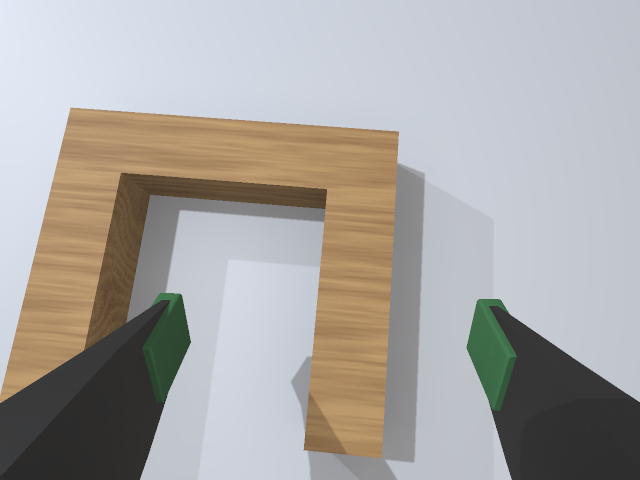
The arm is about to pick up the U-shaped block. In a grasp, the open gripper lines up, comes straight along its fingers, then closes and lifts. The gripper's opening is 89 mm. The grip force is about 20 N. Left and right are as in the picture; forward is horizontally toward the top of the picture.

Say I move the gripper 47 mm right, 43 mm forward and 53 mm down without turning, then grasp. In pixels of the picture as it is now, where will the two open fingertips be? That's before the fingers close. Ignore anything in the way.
(333, 228) and (527, 231)

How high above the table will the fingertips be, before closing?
14 mm

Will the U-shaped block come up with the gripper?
No.
